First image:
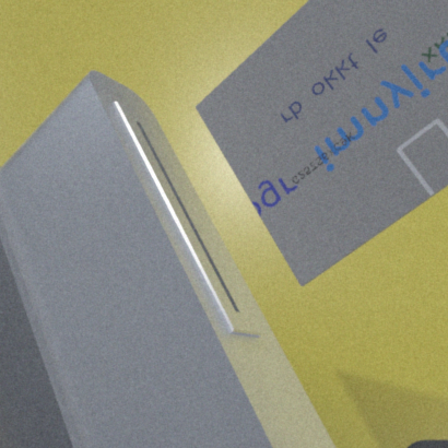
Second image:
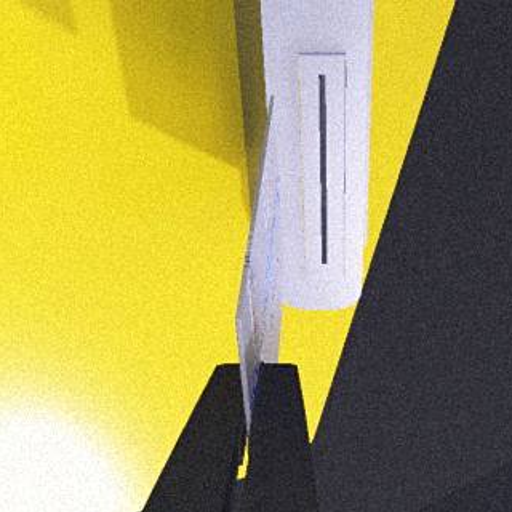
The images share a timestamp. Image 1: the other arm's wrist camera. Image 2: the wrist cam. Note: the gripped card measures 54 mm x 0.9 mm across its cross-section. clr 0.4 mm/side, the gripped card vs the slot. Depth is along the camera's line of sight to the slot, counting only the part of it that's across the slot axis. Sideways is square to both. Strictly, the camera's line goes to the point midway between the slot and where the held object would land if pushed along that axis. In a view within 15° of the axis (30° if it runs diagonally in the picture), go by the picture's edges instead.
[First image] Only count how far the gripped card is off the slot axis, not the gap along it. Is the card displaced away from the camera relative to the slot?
Yes
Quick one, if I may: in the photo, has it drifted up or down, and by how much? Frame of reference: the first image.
Down, 5.5 mm
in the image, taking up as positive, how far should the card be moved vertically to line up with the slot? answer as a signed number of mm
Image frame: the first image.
+5.5 mm
